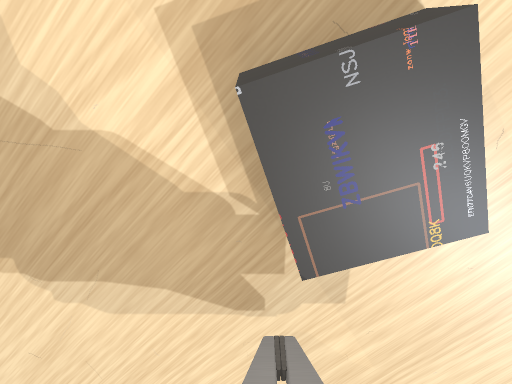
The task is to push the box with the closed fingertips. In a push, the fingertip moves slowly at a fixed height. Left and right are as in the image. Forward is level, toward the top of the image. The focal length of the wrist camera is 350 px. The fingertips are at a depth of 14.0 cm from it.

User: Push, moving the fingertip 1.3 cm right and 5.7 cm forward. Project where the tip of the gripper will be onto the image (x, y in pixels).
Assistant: (324, 215)

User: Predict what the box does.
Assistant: It slides, and turns clockwise by about 5° (seen from above).
